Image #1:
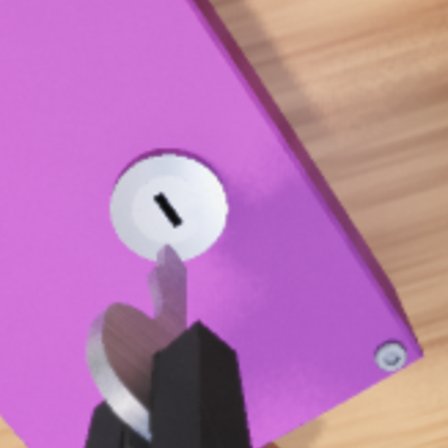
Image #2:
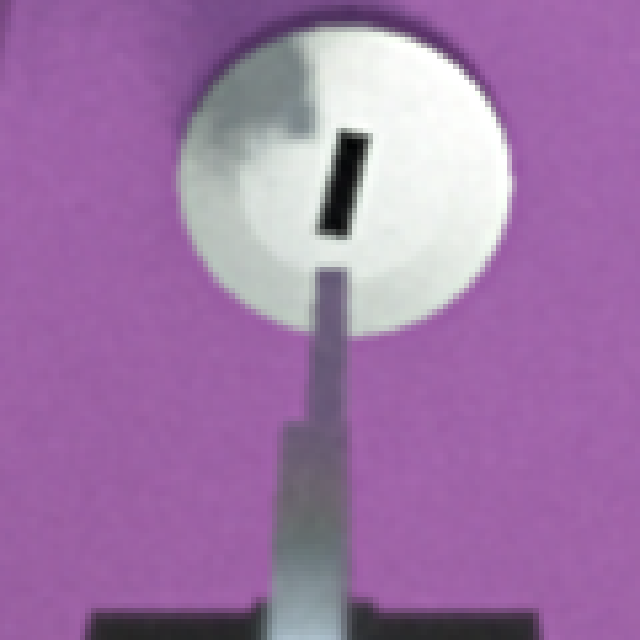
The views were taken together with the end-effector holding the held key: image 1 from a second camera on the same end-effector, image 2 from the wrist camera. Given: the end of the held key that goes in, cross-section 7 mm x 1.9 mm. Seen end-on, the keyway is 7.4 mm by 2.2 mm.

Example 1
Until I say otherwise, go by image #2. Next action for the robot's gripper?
Turn the held key 12° clockwise, as seen from its tail end. Then guide it straight in.
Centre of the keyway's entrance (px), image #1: [168, 210]
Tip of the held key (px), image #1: [167, 250]
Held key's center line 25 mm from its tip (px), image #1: [163, 325]
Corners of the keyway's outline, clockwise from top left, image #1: [151, 197], [162, 190], [184, 222], [174, 229]
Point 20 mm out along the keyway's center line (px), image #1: [167, 257]
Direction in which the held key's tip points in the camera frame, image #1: [0.01, -0.26, 0.97]
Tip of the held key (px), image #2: [334, 300]
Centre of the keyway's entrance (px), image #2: [343, 184]
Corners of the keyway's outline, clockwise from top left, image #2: [338, 126], [373, 134], [348, 240], [314, 233]
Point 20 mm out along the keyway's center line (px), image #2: [331, 322]
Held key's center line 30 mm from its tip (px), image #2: [320, 580]
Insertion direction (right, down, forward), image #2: [0.02, -0.25, 0.97]
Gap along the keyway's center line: 17.1 mm
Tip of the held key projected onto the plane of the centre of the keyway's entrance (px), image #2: [344, 184]
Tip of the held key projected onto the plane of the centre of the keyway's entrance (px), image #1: [168, 210]
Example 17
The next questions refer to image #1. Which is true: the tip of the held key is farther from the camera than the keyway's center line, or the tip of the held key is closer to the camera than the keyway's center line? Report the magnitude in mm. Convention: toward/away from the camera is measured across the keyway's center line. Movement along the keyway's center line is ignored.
0.0 mm
